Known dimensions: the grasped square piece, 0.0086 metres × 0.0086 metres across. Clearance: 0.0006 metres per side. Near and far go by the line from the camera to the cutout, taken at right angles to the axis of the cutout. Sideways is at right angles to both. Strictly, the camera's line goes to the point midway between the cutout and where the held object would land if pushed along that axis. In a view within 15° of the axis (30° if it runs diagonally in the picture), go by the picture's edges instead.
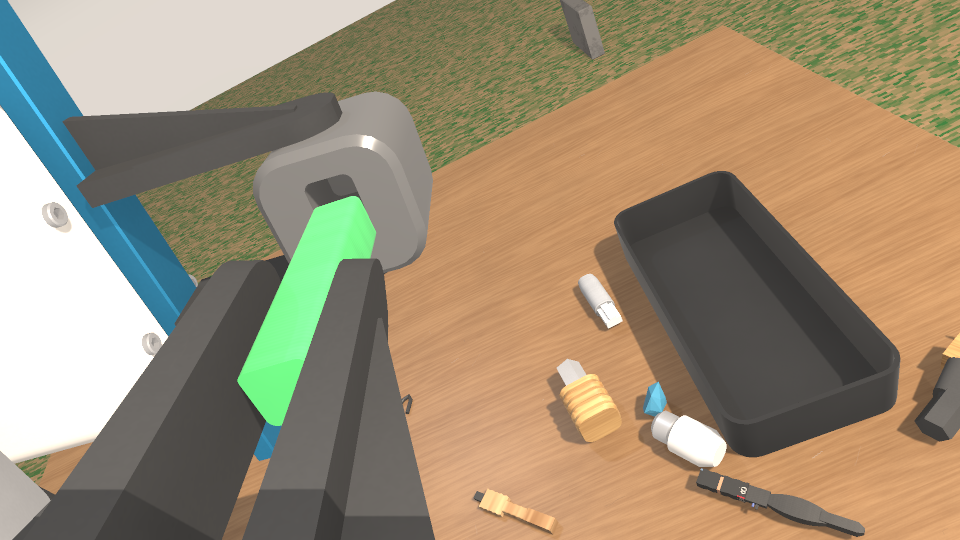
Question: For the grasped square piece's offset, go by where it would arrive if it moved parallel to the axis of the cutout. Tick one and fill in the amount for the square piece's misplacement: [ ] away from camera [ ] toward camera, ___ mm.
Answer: Toward camera, 5 mm
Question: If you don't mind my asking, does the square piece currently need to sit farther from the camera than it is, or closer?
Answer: farther
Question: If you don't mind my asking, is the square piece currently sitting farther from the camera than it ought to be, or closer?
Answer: closer
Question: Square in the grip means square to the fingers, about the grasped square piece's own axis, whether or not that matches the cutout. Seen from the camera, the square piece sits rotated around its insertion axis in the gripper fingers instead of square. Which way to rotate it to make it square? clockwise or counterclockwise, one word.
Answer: clockwise
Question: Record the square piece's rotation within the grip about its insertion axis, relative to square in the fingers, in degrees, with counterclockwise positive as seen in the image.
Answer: +18°
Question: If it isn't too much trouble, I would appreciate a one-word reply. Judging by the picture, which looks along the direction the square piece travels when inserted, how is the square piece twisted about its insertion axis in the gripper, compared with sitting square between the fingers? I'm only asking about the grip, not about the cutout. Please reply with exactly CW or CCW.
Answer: CCW
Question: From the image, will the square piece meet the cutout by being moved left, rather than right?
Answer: Yes
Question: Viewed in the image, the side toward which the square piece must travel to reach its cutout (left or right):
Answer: Left
